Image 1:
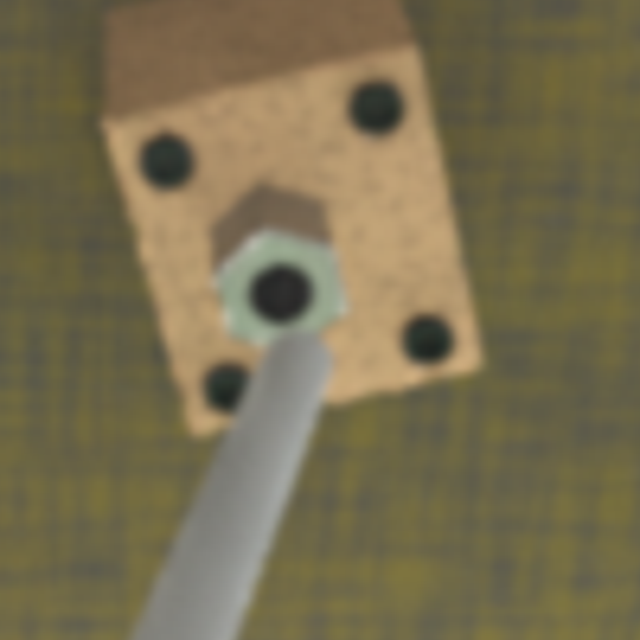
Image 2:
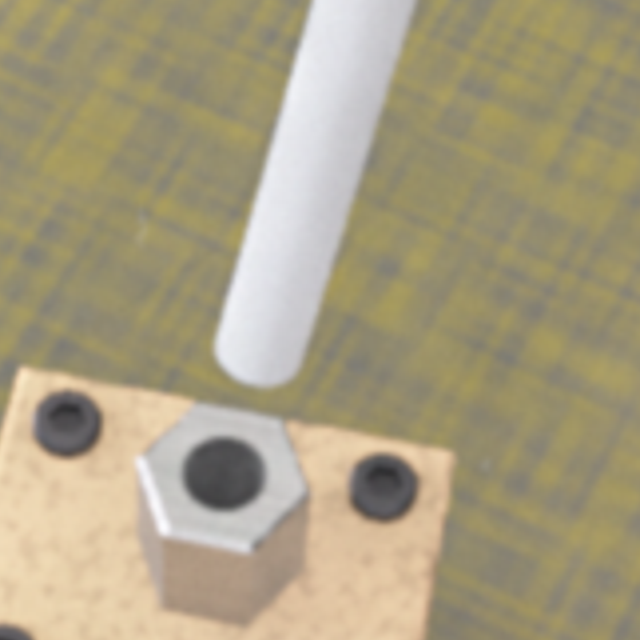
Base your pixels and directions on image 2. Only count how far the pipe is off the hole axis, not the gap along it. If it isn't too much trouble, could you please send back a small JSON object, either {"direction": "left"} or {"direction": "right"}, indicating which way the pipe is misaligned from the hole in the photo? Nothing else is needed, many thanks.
{"direction": "right"}
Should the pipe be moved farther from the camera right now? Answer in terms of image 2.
Yes
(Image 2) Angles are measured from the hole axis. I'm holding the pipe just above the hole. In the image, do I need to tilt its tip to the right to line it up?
Yes
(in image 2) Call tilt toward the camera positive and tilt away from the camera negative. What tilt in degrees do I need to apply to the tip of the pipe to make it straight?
-10°
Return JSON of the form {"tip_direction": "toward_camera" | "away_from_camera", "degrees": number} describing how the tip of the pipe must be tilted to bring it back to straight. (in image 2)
{"tip_direction": "away_from_camera", "degrees": 10}
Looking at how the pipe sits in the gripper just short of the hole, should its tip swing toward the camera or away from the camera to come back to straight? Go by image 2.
Its tip should swing 10° away from the camera.
